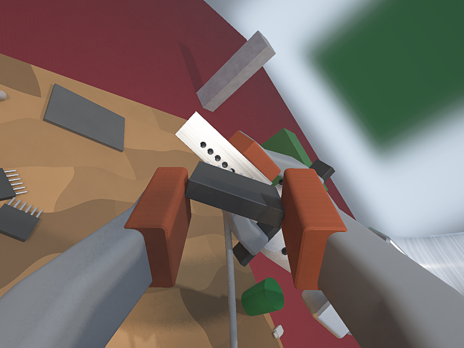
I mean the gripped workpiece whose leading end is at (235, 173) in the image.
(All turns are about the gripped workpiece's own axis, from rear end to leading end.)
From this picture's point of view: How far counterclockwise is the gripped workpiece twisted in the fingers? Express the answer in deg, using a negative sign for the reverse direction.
-19
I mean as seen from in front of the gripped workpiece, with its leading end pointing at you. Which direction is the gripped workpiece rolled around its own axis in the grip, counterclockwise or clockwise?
counterclockwise
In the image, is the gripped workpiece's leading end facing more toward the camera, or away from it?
away
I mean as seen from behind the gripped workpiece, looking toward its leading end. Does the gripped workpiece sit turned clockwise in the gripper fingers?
yes
